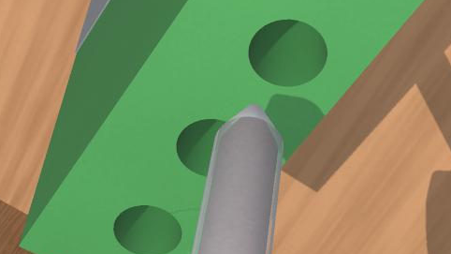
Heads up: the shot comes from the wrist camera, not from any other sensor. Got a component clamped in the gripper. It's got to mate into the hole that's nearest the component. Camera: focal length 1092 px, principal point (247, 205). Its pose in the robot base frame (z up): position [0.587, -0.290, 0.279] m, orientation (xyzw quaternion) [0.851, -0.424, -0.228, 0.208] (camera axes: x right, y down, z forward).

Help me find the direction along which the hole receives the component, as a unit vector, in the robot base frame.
[0.00, 0.20, -0.98]
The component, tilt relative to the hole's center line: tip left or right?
Right
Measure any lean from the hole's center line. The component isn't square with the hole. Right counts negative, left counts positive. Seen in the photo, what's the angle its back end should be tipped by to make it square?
-3°
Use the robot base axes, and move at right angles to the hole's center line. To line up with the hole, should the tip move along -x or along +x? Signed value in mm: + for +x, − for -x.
5.9
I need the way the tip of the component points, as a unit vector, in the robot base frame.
[0.00, 0.14, -0.99]
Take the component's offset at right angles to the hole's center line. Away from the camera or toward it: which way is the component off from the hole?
away
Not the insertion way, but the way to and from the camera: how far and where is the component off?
3.9 mm too far from the camera
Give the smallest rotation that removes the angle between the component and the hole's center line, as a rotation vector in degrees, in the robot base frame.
[3, 0, 0]
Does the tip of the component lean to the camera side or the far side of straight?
It leans to the far side, by 2°.
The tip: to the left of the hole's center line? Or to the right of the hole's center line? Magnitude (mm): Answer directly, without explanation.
4.9 mm left
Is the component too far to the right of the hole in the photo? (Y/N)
N
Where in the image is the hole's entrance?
(287, 53)
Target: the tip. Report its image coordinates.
(254, 110)
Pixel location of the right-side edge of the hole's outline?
(327, 55)
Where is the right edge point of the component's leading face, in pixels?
(262, 111)
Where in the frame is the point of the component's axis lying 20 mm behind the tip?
(242, 188)
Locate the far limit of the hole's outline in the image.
(285, 86)
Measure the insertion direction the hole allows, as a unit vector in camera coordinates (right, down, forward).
[0.04, -0.65, 0.76]
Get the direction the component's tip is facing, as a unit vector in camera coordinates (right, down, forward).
[0.09, -0.62, 0.78]
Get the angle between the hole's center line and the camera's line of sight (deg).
33
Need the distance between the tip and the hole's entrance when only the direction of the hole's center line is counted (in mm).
10.8
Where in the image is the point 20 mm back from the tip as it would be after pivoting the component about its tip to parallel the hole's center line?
(248, 191)
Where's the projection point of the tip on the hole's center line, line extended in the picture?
(286, 91)
